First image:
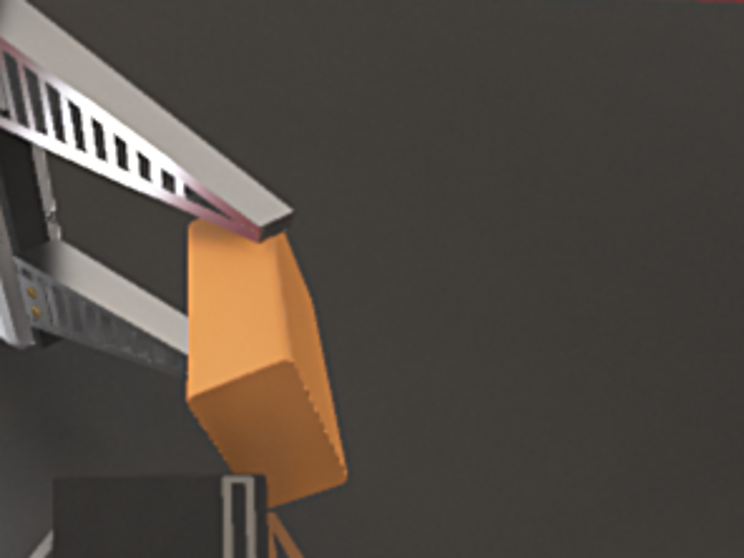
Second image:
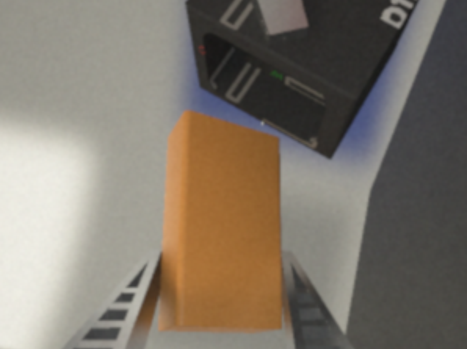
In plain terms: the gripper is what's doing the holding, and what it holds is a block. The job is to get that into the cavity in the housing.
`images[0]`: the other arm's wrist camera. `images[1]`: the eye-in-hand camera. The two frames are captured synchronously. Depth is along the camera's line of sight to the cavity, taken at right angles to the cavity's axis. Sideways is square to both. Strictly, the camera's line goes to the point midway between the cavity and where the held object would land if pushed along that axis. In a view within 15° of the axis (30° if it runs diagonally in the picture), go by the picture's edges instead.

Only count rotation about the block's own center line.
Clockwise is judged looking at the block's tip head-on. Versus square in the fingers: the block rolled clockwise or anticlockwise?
anticlockwise
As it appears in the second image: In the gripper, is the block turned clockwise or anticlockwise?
clockwise
